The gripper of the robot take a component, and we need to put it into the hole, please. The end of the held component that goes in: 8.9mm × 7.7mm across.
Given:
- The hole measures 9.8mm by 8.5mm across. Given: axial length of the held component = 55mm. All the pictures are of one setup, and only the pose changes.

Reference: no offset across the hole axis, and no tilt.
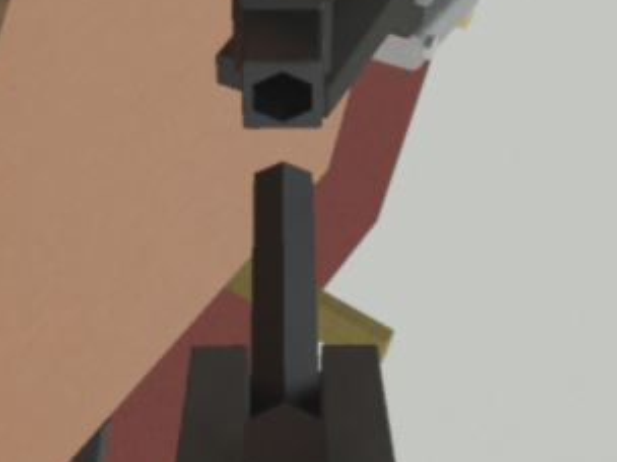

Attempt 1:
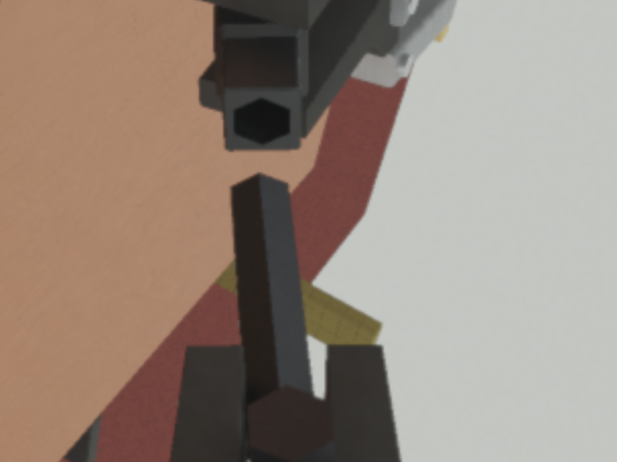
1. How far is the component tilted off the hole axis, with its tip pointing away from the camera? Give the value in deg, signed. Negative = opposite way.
4
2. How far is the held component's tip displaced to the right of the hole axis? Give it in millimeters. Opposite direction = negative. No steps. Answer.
-0.5
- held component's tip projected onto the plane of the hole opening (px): [258, 90]

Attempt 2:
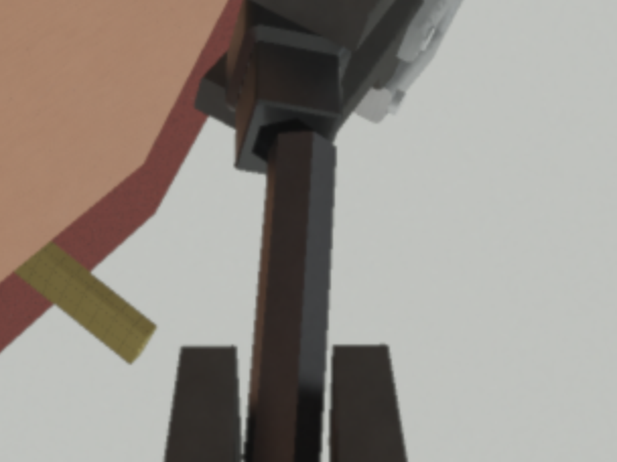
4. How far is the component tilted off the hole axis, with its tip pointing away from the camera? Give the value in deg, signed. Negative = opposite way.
-13
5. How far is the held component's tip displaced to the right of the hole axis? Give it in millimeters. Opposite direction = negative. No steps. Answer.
2.0
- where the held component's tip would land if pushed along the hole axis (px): [302, 136]

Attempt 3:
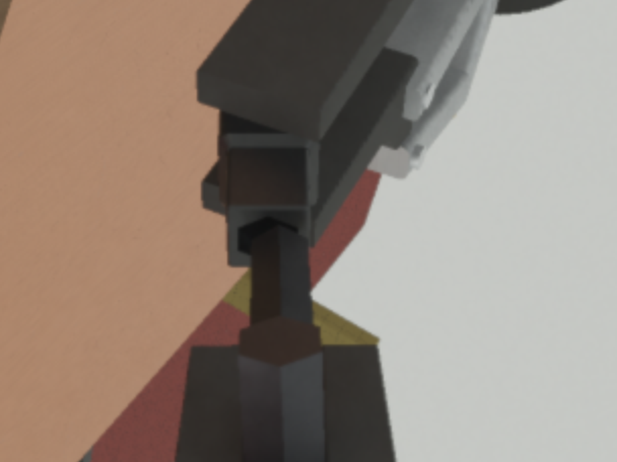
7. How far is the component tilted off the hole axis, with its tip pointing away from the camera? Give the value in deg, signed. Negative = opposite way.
21
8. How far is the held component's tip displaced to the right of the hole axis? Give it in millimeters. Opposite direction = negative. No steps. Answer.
1.7
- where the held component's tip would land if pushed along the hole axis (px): [280, 237]

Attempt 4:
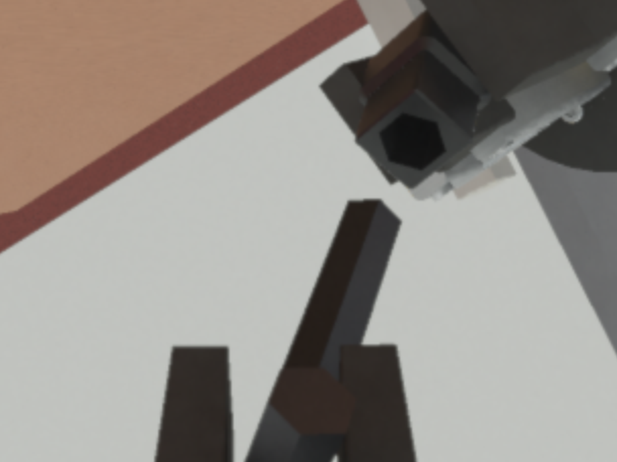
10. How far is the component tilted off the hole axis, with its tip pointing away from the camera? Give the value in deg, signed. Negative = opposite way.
-1
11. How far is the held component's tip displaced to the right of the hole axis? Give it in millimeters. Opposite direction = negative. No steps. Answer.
-2.8
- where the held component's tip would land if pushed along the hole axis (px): [385, 166]

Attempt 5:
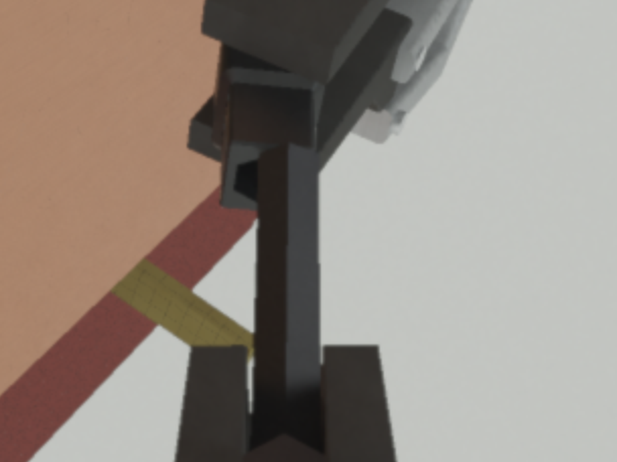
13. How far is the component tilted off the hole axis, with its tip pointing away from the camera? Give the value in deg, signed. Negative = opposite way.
-7
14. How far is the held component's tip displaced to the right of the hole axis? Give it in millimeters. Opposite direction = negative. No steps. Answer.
2.9
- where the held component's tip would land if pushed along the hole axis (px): [288, 149]

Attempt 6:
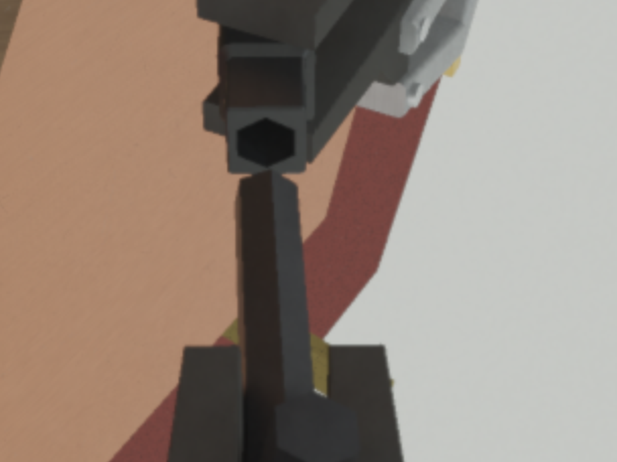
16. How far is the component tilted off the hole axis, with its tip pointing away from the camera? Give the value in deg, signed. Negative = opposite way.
1
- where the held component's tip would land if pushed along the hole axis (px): [266, 118]

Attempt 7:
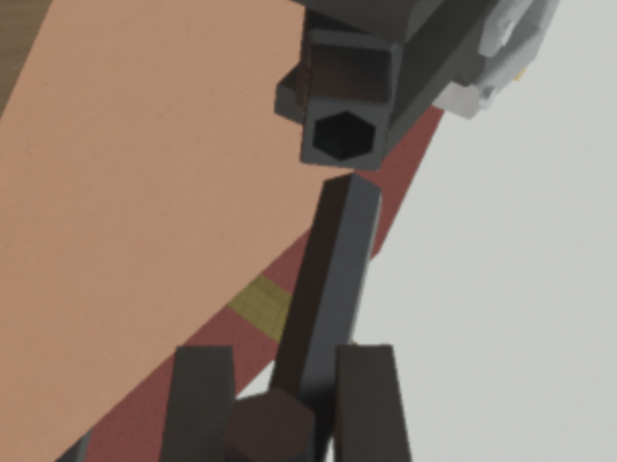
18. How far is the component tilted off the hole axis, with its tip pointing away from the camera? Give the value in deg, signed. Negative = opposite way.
2
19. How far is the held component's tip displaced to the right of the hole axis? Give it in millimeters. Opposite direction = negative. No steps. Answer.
1.6
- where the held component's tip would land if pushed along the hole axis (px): [355, 137]
